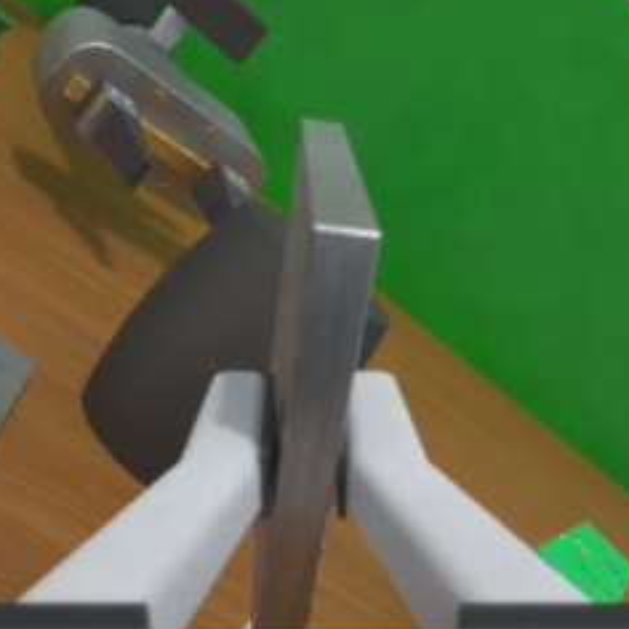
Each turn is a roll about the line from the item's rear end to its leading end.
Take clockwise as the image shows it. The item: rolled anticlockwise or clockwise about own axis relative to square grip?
clockwise
